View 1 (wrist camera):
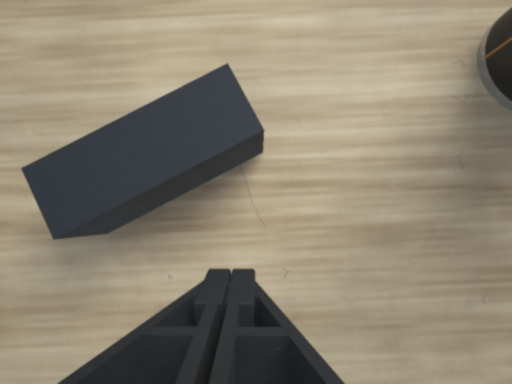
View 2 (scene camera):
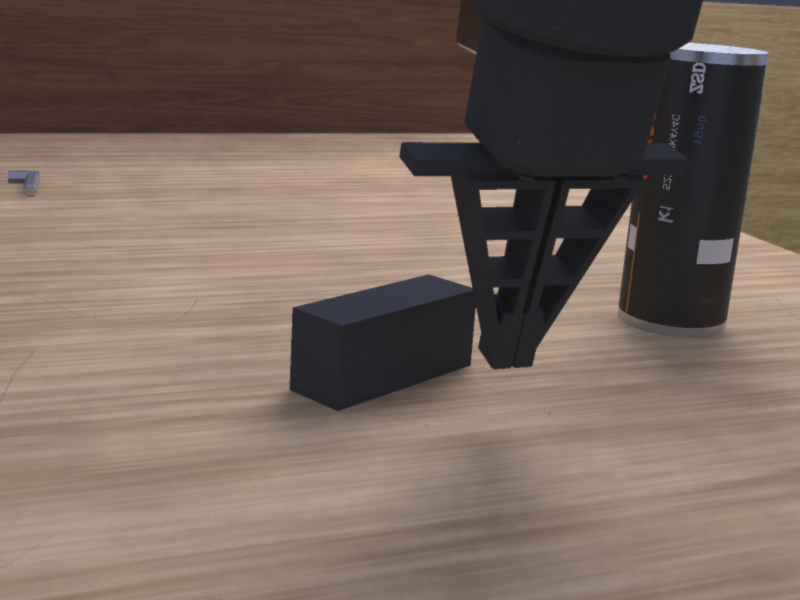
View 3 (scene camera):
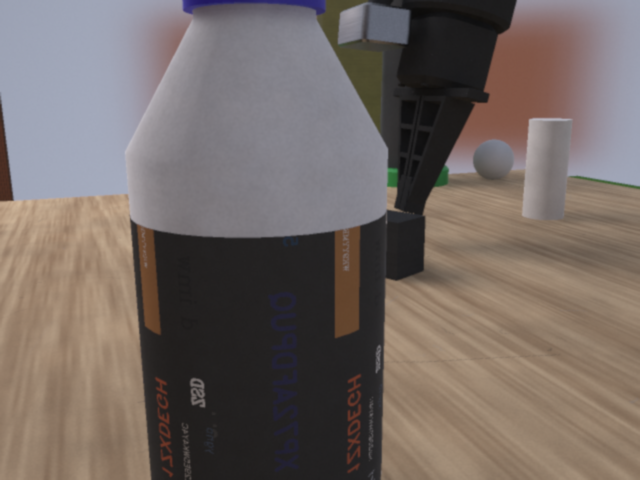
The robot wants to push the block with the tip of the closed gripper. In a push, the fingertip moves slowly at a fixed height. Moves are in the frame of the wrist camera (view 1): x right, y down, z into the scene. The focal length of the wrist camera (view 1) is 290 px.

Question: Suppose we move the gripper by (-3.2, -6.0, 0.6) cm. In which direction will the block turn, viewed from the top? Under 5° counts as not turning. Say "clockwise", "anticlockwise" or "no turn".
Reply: anticlockwise

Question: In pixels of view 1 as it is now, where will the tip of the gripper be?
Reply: (149, 124)

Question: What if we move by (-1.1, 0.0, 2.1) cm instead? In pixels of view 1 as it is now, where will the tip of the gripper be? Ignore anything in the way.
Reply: (209, 272)
